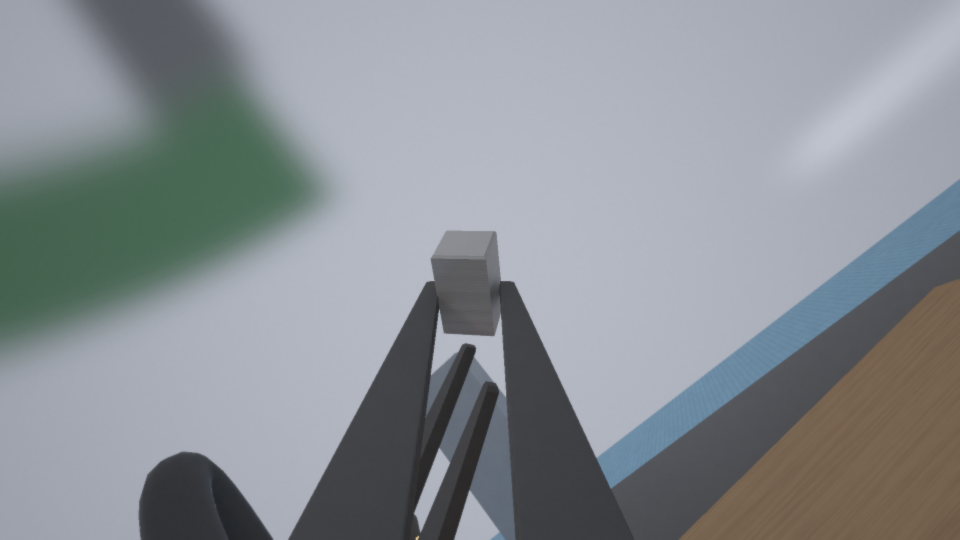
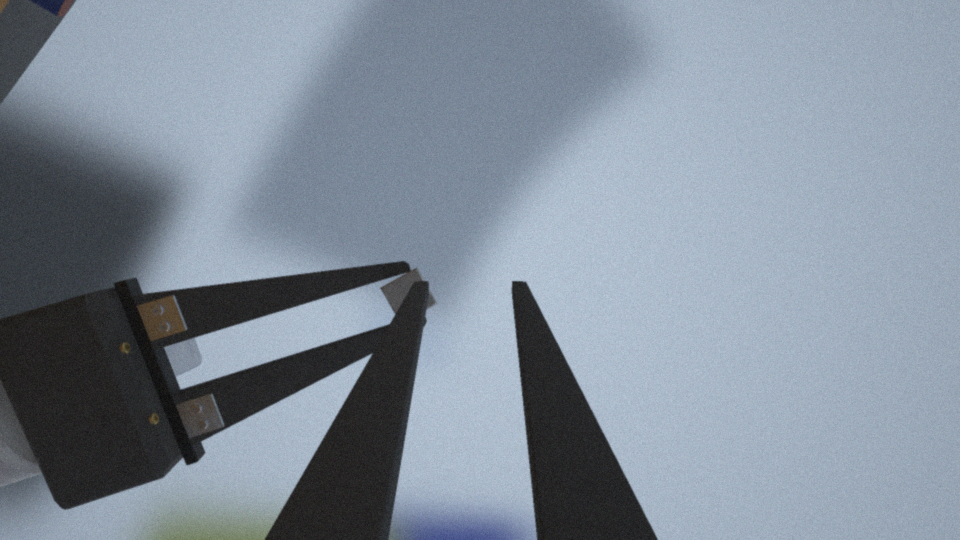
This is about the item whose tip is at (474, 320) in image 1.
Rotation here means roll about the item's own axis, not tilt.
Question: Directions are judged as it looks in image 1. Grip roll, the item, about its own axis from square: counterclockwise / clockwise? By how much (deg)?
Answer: 12° clockwise
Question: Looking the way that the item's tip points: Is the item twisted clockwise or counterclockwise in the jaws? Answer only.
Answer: clockwise
